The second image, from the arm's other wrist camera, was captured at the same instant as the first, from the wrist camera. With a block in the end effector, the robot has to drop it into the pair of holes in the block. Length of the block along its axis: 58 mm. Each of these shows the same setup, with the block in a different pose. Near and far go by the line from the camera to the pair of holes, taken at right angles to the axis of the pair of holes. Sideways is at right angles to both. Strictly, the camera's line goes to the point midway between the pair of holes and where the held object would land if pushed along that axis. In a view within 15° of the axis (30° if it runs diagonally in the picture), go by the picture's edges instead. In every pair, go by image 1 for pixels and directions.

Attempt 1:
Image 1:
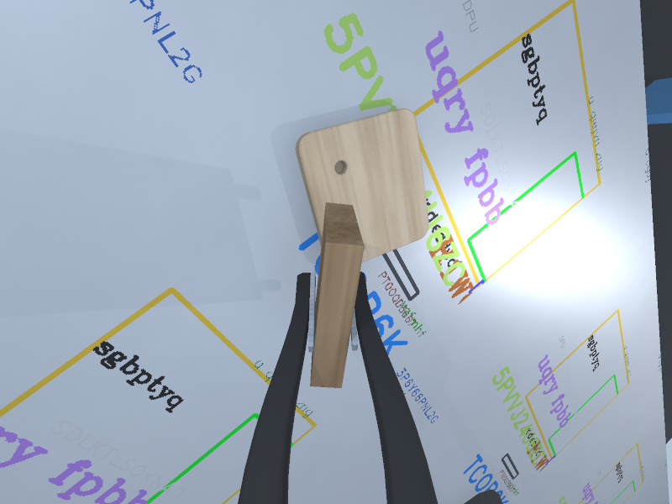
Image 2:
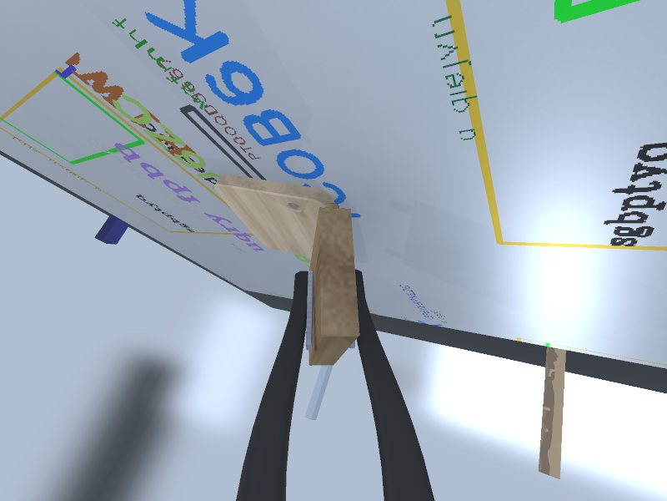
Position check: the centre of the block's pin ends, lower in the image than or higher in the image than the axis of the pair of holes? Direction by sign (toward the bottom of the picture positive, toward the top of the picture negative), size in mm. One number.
27.4
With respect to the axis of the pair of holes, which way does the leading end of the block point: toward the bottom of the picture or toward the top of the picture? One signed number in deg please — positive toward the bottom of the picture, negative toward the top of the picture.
-16
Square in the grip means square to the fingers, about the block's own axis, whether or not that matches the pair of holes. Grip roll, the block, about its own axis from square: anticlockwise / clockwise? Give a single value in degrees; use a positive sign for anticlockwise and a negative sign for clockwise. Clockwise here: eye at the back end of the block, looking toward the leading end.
-7
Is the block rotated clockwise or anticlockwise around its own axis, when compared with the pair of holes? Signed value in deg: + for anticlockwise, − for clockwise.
-19
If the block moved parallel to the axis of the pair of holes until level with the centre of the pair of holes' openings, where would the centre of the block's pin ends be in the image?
(326, 252)

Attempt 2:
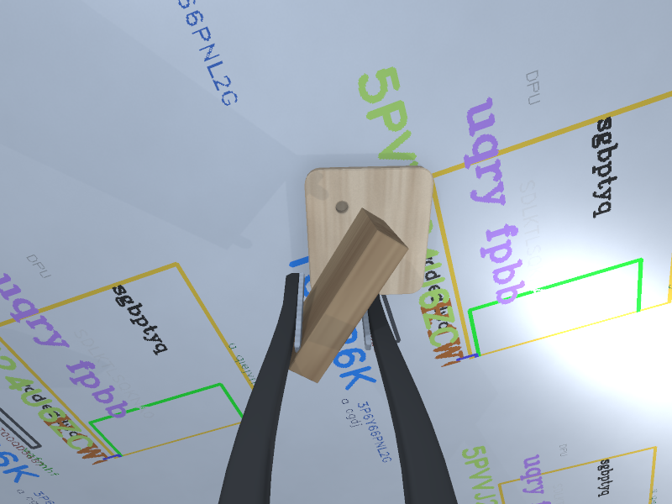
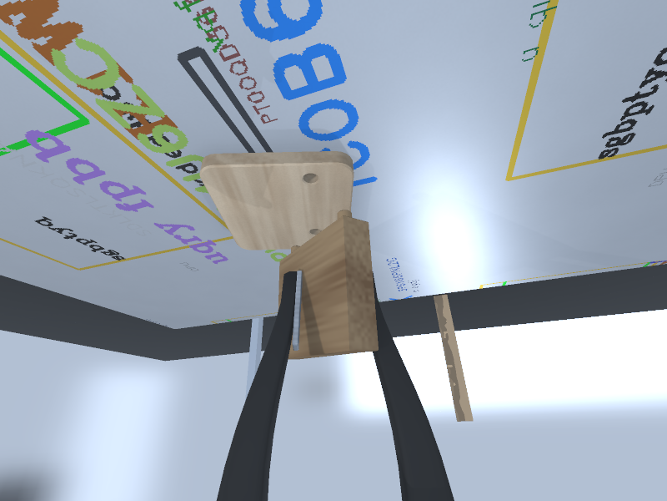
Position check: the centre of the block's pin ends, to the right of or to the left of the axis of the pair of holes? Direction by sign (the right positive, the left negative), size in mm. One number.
-2.4
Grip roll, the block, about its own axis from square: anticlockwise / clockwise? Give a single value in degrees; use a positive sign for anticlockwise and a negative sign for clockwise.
-32
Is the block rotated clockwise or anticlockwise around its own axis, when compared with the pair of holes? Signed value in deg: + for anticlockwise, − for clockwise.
-32
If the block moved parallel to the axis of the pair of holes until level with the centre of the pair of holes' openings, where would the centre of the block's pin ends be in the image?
(338, 250)
